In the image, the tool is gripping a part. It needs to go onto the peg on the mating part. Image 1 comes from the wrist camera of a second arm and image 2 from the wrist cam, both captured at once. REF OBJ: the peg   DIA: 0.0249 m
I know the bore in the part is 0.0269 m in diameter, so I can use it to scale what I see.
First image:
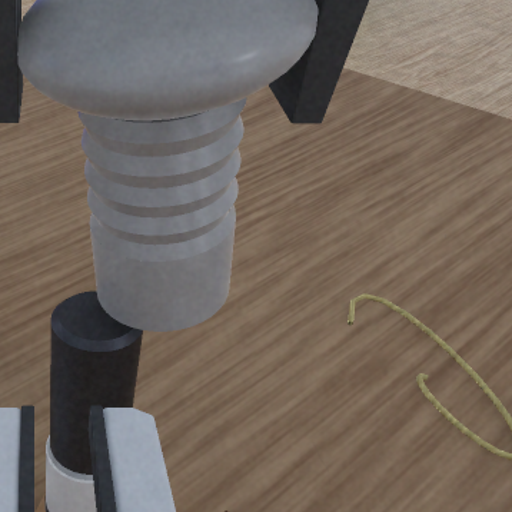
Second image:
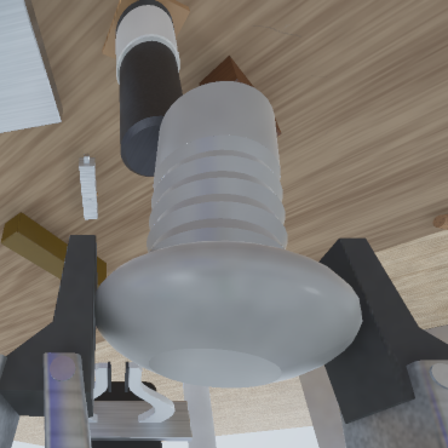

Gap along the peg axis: 3 mm
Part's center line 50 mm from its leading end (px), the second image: [212, 263]
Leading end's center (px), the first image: [161, 286]

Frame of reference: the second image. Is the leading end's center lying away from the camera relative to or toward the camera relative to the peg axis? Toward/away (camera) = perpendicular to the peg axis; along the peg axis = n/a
Toward

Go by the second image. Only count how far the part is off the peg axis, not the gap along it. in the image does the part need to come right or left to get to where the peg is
left

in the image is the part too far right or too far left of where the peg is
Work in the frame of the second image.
too far right
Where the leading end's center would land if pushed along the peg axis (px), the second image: [212, 129]
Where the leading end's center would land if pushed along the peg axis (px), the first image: [160, 294]

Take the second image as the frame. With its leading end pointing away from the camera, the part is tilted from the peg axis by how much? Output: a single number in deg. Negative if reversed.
-1

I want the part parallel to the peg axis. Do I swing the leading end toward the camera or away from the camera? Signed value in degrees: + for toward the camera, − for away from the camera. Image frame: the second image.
-1
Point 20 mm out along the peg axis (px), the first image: [102, 251]
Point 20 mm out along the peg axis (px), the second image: [159, 192]
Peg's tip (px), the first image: [97, 314]
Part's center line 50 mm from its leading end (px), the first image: [160, 111]

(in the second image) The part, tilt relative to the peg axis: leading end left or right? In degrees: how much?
Right, 9°

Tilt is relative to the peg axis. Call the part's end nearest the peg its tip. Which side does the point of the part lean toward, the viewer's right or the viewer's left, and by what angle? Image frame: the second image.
The viewer's right, 9°
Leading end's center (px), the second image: [214, 134]
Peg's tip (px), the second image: [155, 152]
